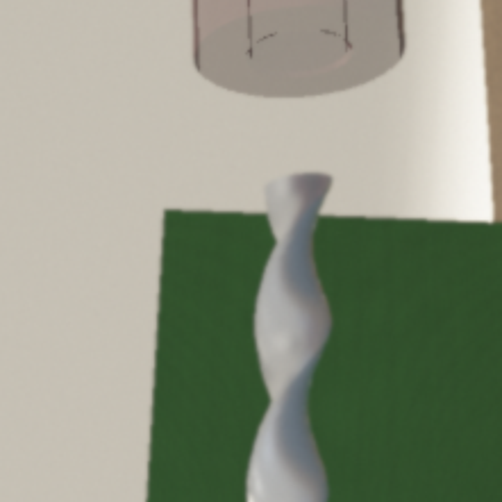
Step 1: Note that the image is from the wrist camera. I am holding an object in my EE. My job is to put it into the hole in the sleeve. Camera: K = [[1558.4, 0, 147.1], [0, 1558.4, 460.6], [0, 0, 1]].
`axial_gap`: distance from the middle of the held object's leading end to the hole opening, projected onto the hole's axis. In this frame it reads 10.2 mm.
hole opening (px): [298, 54]
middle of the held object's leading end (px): [298, 184]
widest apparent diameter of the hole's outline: 98 px
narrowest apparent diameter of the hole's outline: 42 px
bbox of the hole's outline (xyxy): [250, 33, 348, 75]
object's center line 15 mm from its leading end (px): [293, 333]
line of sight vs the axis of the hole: 65°
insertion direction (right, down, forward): [-0.02, -0.98, 0.18]
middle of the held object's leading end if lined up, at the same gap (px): [303, 171]
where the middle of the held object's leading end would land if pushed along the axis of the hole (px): [293, 70]
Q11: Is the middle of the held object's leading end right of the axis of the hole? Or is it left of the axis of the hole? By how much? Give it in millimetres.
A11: 0.5 mm left
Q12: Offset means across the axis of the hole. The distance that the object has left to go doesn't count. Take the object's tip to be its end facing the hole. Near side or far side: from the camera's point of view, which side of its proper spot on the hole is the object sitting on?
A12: Far side
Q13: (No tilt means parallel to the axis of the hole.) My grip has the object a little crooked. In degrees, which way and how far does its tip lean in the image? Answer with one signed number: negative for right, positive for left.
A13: -3°
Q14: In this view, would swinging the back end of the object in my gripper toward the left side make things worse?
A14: Yes
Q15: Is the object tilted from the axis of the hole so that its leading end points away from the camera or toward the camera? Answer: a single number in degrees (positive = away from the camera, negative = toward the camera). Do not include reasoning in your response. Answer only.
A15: 18
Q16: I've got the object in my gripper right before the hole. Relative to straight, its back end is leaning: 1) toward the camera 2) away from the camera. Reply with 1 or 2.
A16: 1
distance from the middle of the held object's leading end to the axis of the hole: 3.1 mm
